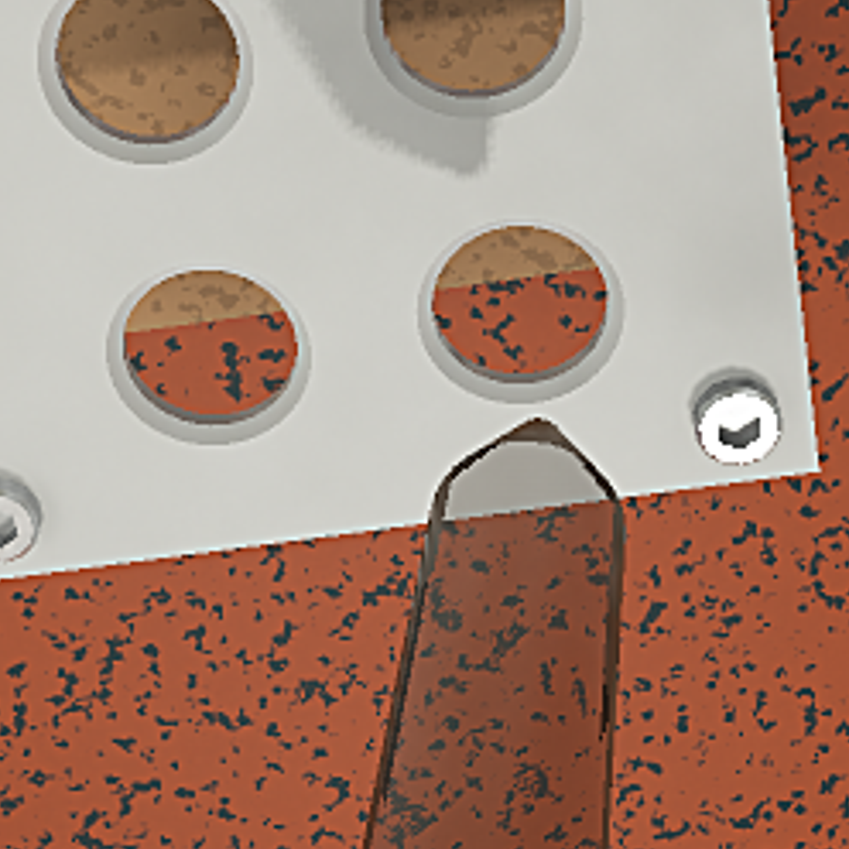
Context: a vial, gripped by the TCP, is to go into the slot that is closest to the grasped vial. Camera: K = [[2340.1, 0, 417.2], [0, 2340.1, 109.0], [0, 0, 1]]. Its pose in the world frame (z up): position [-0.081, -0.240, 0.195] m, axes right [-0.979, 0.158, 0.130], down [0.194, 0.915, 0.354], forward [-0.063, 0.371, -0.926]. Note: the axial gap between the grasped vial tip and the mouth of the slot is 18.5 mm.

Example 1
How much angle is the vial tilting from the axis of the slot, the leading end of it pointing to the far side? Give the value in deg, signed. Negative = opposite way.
1
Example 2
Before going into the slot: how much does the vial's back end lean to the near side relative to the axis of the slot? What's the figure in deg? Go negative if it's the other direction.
1
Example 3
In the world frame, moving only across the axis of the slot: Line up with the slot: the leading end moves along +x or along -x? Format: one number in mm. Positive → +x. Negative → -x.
1
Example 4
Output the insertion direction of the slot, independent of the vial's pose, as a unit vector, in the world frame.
[-0.14, 0.00, -0.99]
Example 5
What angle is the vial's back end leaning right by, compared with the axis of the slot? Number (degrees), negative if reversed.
-6
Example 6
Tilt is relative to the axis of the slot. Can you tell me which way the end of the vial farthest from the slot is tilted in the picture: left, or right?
Left
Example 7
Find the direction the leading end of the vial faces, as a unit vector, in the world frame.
[-0.24, 0.02, -0.97]
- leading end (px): (538, 438)
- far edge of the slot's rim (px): (526, 390)
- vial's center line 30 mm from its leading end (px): (501, 729)
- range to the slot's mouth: 16.7 cm
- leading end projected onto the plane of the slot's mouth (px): (529, 305)
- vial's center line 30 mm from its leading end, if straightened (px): (560, 733)
